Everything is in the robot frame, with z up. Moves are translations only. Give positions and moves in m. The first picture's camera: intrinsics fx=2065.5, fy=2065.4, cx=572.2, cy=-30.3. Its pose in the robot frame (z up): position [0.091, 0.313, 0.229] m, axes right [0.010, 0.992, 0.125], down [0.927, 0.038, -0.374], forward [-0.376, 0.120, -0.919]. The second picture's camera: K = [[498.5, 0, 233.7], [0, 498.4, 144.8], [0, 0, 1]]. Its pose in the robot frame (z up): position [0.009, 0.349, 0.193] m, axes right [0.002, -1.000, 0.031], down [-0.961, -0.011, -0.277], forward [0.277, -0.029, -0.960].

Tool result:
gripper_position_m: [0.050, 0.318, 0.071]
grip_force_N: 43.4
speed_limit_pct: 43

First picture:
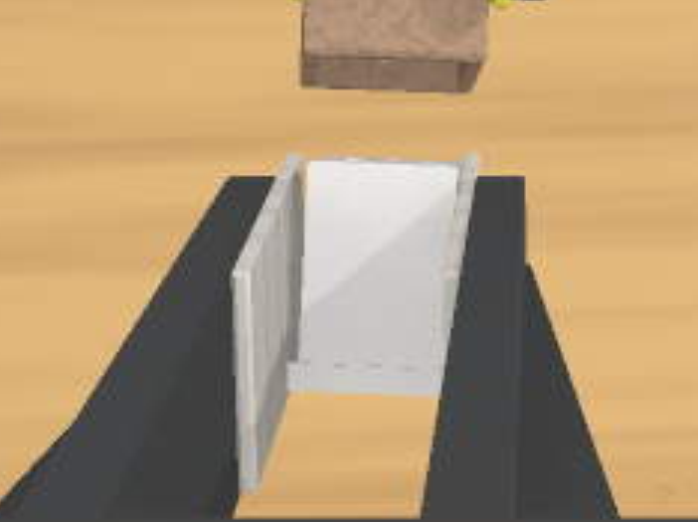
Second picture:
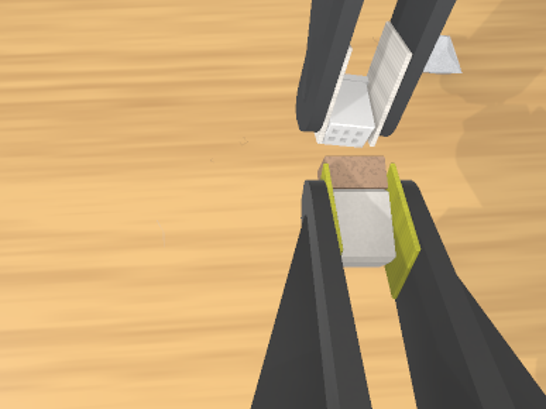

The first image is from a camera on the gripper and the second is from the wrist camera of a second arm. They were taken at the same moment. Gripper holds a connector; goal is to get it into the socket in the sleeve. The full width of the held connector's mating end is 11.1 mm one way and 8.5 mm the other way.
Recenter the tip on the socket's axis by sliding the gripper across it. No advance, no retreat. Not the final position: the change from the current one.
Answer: [0.000, 0.000, 0.000]

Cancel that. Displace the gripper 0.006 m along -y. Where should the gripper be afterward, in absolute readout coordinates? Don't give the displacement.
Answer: [0.050, 0.312, 0.071]
